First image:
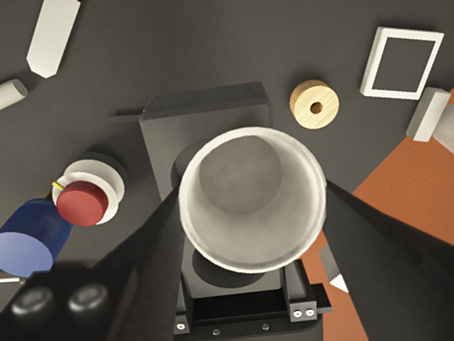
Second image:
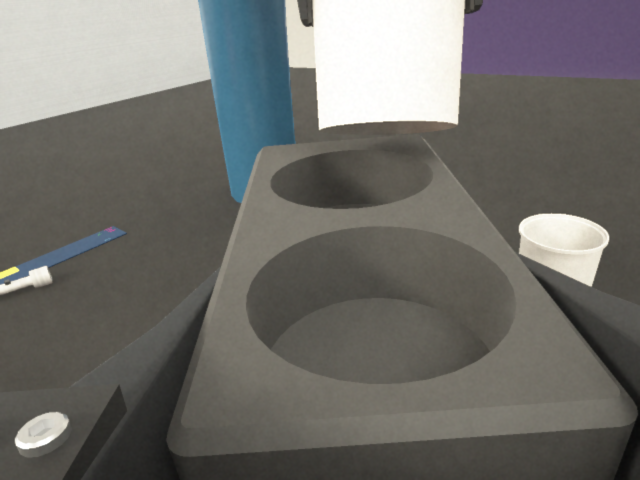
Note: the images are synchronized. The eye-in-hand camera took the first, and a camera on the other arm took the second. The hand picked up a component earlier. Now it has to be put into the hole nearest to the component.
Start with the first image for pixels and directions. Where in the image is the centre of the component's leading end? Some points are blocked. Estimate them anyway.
(240, 174)

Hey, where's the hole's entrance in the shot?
(217, 179)

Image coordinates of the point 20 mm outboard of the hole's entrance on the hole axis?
(217, 201)

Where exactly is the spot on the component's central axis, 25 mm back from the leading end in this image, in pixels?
(245, 185)

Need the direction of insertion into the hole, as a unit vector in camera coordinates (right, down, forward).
[-0.03, -0.50, 0.87]

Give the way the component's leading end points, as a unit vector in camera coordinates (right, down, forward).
[-0.04, -0.16, 0.99]

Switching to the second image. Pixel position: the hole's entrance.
(350, 174)

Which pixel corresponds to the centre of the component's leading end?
(387, 128)

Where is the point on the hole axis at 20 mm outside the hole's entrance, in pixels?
(347, 109)

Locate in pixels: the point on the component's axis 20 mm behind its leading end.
(387, 62)

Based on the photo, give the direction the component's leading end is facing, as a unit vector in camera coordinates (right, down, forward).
[0.02, 0.99, 0.14]

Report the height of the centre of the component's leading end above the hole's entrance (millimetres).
11.3

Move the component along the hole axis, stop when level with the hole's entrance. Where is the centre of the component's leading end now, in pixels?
(387, 163)

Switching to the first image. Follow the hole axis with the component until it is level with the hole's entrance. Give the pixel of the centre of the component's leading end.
(239, 163)

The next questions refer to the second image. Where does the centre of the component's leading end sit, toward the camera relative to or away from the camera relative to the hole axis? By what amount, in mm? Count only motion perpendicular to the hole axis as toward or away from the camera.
9.5 mm away

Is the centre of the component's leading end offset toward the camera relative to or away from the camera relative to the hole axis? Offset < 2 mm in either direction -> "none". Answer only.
Away

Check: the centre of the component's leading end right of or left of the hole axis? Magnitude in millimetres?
11.8 mm right

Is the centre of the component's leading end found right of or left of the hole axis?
Right

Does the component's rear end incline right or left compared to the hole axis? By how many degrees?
1 deg right

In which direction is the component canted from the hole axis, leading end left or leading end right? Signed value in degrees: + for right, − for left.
-1

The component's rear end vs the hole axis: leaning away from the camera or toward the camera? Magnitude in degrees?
21 deg away

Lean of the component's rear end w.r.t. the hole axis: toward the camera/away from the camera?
Away

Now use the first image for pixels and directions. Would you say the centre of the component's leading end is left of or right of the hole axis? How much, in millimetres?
12.1 mm right
